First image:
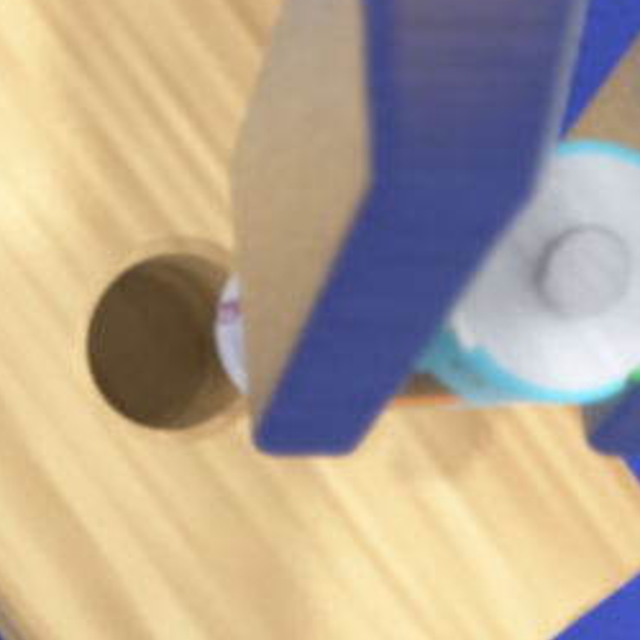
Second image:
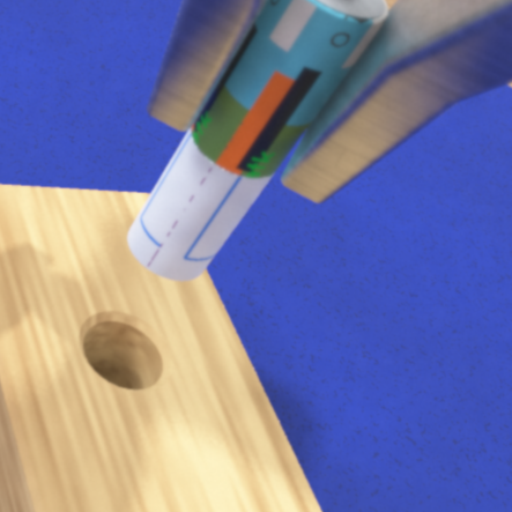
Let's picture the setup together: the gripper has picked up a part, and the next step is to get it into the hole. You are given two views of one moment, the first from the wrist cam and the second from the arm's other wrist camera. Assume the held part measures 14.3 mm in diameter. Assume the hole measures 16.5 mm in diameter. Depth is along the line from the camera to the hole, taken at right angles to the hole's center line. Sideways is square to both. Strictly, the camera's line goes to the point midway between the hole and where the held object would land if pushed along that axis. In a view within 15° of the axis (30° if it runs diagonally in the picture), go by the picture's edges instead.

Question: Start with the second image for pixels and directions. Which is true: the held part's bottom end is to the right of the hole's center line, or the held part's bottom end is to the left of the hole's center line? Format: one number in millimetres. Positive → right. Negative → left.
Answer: -4.0

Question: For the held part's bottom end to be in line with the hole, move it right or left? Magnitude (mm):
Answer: Right, 4.0 mm
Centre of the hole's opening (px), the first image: (176, 341)
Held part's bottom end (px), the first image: (303, 324)
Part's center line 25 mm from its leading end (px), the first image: (415, 303)
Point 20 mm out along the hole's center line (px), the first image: (234, 330)
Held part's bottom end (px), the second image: (165, 251)
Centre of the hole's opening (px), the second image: (126, 350)
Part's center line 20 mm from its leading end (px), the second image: (223, 163)
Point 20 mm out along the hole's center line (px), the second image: (172, 283)
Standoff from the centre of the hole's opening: 25.6 mm
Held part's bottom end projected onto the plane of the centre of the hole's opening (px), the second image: (107, 340)
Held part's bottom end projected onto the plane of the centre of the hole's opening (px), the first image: (219, 339)
